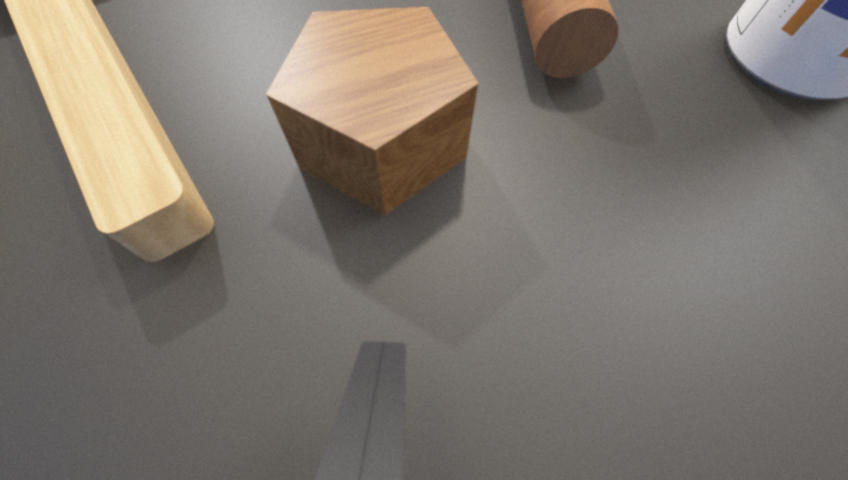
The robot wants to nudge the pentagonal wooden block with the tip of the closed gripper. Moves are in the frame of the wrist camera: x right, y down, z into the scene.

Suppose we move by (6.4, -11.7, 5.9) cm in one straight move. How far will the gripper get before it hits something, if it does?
All the way

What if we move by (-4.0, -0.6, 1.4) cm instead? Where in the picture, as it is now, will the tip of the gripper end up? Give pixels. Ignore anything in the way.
(252, 321)
